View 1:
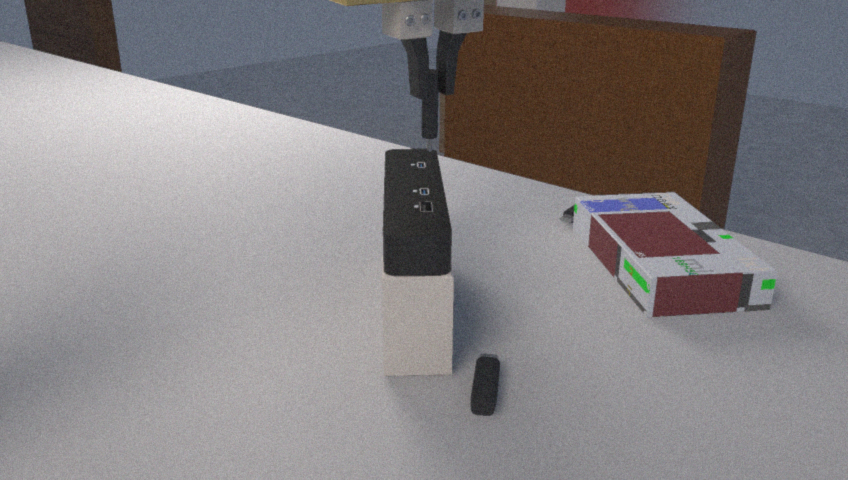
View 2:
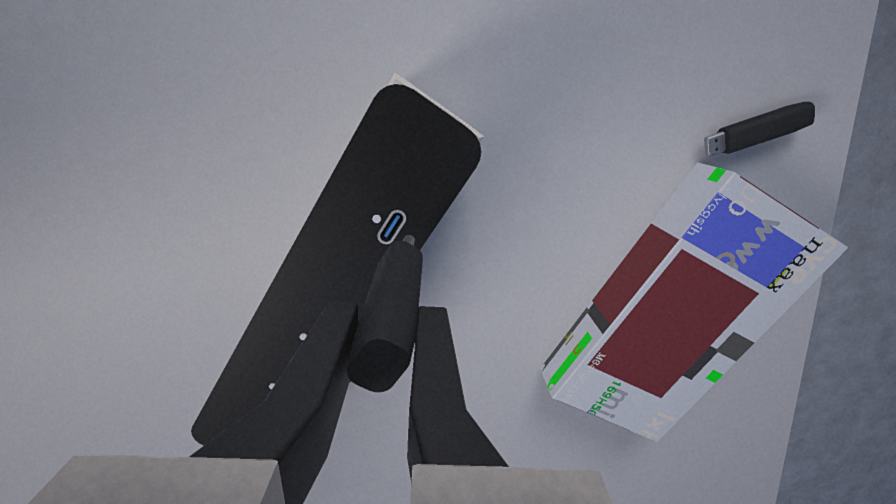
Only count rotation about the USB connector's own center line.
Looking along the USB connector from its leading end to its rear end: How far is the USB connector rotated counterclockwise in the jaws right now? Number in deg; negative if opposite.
30
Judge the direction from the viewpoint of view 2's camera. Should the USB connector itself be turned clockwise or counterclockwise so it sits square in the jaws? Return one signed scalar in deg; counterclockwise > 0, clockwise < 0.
30
